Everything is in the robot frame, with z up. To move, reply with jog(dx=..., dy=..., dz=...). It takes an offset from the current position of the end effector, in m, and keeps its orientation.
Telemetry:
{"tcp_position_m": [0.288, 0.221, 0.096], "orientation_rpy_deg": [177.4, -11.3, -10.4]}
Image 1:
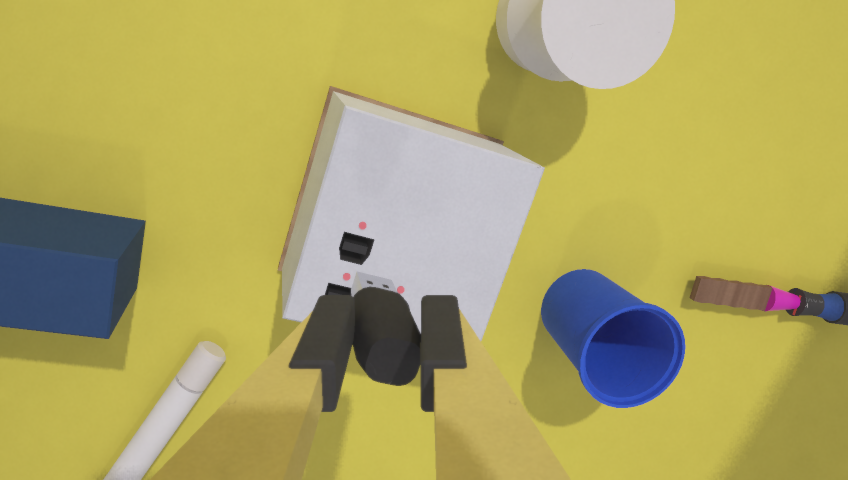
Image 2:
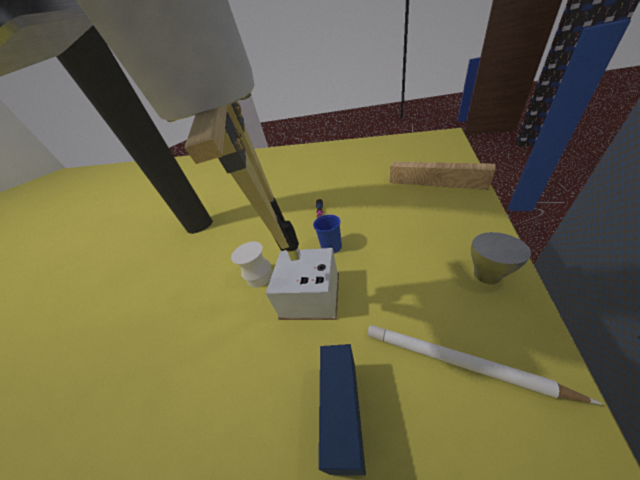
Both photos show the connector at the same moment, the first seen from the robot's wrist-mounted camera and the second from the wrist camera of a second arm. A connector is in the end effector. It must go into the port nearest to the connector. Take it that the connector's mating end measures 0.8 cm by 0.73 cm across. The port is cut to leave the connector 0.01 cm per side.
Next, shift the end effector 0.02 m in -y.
jog(dx=0.000, dy=-0.020, dz=0.000)
